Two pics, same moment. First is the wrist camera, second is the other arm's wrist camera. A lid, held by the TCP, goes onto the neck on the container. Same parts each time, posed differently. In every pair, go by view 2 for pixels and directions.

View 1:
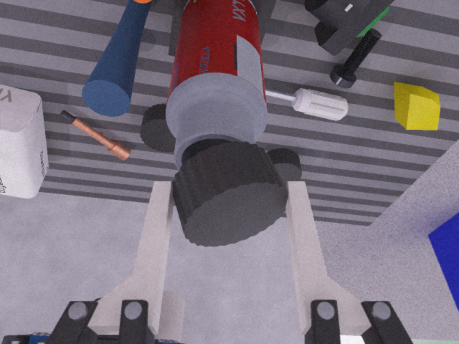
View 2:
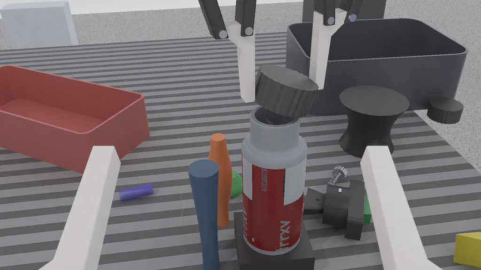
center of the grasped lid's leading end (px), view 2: (279, 103)
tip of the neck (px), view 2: (275, 114)
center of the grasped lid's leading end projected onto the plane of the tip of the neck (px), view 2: (279, 113)

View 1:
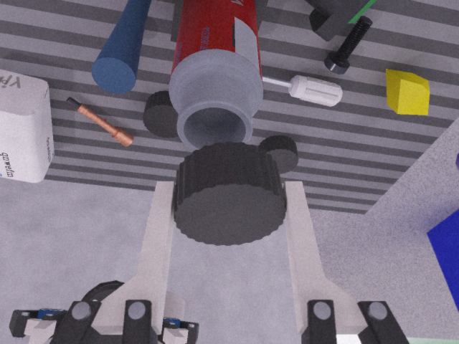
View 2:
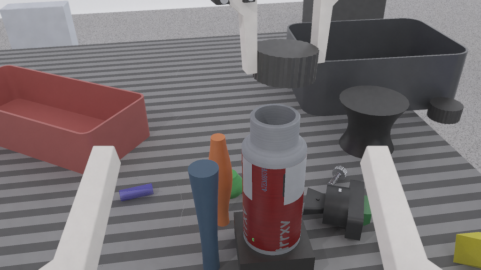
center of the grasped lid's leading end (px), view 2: (283, 76)
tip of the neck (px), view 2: (275, 114)
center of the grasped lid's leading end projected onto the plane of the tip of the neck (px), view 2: (282, 112)

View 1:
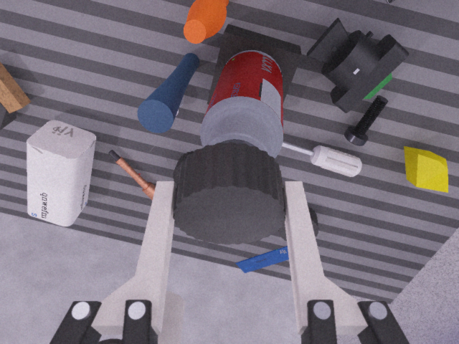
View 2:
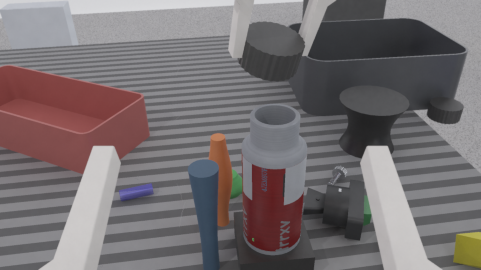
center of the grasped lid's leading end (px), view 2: (267, 62)
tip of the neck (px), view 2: (275, 114)
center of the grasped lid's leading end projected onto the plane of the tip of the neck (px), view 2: (266, 105)

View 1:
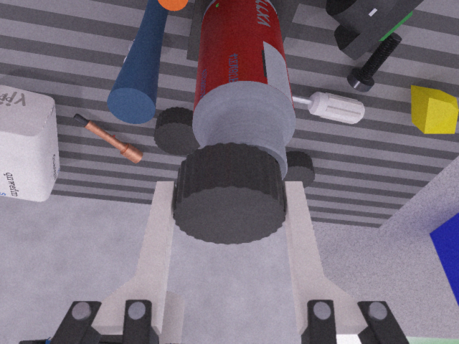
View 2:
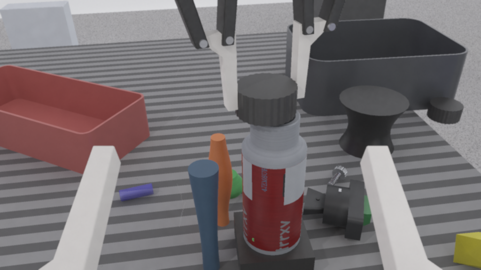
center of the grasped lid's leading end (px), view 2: (265, 111)
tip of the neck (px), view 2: (275, 114)
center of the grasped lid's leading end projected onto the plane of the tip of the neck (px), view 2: (265, 115)
